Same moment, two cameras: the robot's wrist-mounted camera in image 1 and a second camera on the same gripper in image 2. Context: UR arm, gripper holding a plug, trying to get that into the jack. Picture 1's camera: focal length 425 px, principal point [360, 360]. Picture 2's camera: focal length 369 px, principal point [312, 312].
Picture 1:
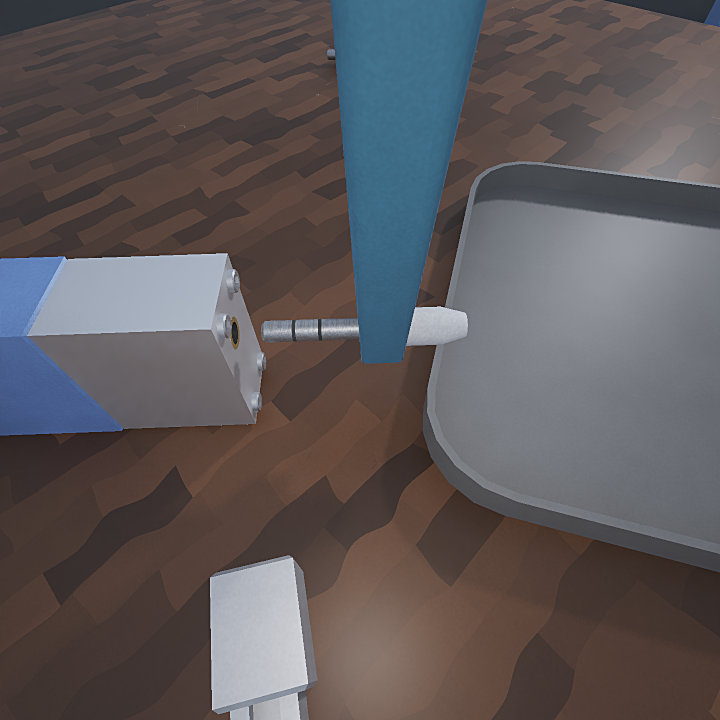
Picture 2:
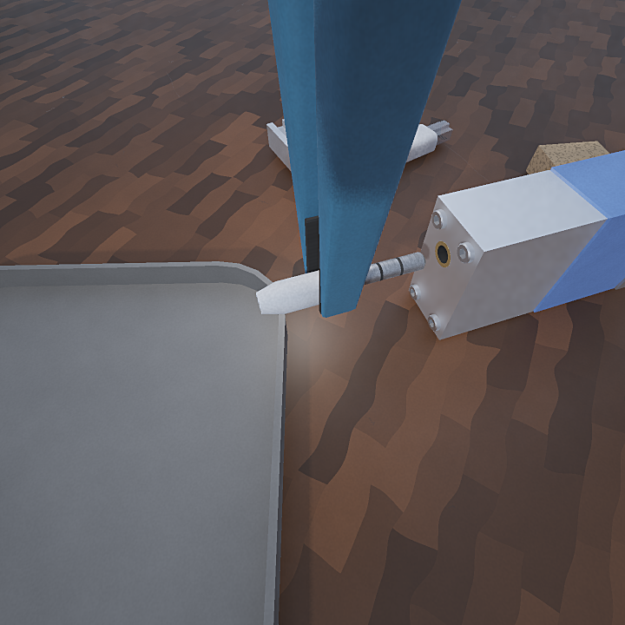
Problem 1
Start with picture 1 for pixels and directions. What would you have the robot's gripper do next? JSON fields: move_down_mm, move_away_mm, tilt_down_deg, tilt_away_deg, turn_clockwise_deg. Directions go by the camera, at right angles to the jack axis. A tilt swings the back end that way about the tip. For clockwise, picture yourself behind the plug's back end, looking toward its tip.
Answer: {"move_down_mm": 0.1, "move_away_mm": -0.1, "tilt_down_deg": 0, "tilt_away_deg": 0, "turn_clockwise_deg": 0}
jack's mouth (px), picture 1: [234, 333]
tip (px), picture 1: [262, 331]
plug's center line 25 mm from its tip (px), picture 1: [347, 328]
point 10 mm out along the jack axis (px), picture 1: [269, 331]
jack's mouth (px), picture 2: [442, 254]
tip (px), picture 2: [422, 260]
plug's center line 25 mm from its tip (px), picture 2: [356, 277]
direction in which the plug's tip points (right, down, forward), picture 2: [0.95, -0.26, 0.16]
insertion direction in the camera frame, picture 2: [0.95, -0.26, 0.17]
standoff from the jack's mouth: 8 mm
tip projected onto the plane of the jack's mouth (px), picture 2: [442, 254]
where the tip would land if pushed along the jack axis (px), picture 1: [234, 332]
